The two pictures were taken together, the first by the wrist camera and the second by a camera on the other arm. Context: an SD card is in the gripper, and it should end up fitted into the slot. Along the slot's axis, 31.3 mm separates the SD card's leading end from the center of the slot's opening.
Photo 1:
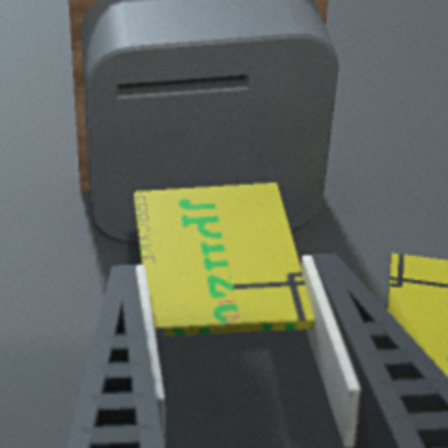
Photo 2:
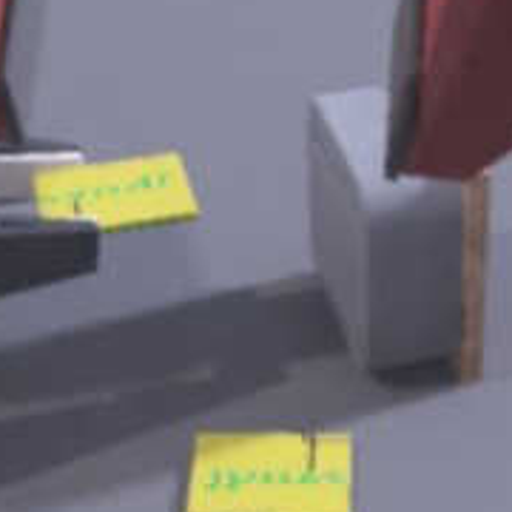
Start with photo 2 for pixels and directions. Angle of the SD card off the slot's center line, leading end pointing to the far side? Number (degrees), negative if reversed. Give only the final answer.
0
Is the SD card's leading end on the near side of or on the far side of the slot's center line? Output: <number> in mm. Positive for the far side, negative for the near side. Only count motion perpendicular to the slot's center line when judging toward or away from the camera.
-0.1
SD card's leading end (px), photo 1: (204, 191)
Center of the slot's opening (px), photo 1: (182, 86)
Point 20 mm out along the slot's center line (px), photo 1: (195, 150)
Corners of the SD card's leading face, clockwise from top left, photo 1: (133, 191), (276, 182), (275, 191), (134, 200)
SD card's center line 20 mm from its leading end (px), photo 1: (221, 272)
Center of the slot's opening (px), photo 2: (327, 162)
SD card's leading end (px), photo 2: (187, 185)
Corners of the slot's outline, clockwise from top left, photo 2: (312, 129), (342, 186), (342, 197), (313, 139)
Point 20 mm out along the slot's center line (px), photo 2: (238, 176)
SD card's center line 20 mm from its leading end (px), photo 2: (94, 199)
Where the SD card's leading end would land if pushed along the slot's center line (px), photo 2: (327, 162)
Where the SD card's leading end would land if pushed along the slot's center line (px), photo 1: (183, 86)
